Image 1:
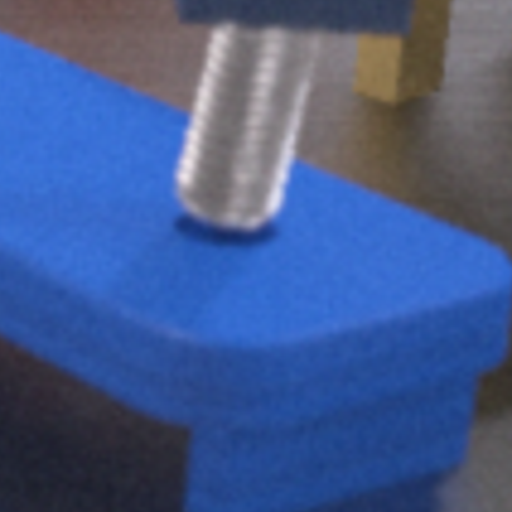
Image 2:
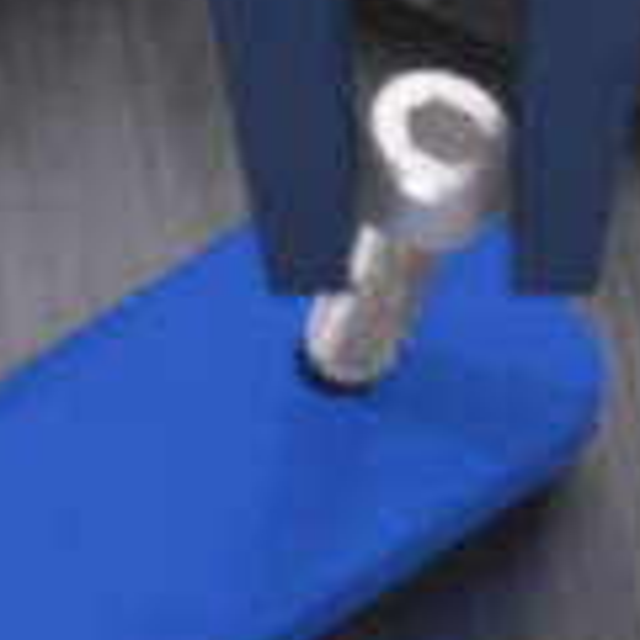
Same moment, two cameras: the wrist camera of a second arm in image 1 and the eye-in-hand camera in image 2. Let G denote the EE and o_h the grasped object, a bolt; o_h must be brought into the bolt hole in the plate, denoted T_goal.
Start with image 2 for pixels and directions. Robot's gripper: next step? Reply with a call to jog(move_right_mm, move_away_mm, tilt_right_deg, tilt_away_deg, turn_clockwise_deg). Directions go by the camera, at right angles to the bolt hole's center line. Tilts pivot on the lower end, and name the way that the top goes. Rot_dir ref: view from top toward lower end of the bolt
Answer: jog(-0.6, 0.3, -16, -5, 0)
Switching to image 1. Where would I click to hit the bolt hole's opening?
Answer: [226, 227]
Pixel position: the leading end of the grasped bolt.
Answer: [225, 199]
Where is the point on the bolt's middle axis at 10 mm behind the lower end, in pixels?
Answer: [261, 55]
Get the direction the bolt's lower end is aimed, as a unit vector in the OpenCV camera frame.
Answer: [-0.13, 0.75, 0.65]
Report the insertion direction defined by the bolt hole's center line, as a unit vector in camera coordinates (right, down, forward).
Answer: [-0.04, 0.91, 0.41]
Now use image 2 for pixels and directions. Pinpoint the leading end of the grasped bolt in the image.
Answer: [349, 345]
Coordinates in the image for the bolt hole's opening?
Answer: [340, 355]
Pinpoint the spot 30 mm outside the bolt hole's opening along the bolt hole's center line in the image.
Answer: [318, 96]
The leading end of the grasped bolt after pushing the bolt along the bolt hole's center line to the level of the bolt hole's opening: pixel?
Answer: [350, 359]
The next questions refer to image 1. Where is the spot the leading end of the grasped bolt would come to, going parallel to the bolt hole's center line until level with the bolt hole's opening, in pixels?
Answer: [222, 231]
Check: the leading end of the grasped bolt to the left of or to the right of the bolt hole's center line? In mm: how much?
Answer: 0.2 mm left
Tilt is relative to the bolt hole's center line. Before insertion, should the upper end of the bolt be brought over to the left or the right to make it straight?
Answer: left
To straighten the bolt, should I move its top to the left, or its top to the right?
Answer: Top to the left
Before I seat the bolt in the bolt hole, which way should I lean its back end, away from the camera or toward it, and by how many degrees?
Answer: Away from the camera, by 15 degrees.
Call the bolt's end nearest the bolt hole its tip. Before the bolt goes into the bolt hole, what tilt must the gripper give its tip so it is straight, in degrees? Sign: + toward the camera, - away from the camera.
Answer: +15°
